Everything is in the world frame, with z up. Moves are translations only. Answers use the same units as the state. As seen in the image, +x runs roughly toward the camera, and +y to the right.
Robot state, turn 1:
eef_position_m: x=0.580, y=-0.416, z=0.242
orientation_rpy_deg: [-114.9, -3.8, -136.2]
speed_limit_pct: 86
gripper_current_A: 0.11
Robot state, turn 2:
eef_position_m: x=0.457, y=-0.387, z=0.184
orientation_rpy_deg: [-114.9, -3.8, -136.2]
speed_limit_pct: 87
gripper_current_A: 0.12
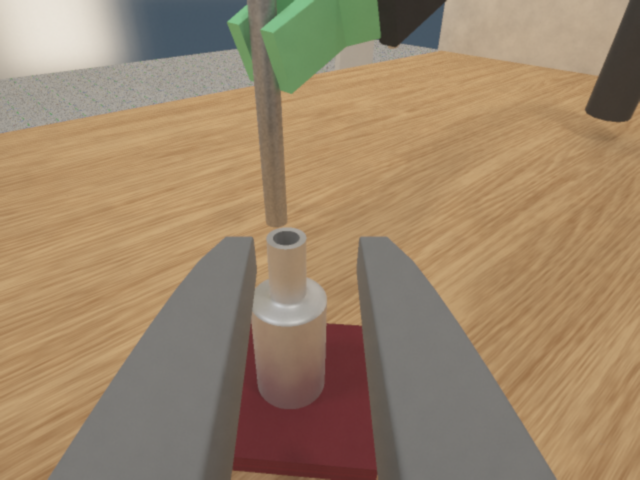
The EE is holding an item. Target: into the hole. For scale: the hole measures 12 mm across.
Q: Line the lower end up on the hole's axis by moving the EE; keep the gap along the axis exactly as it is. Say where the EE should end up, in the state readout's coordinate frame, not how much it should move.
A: x=0.453, y=-0.383, z=0.184

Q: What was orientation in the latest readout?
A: [-114.9, -3.8, -136.2]

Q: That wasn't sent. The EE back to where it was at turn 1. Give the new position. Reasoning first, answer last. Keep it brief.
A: Now at x=0.457, y=-0.387, z=0.184
Move by x=0.123, y=-0.029, z=0.058
x: 0.457 + 0.123 = 0.580
y: -0.387 - 0.029 = -0.416
z: 0.184 + 0.058 = 0.242
=> x=0.580, y=-0.416, z=0.242
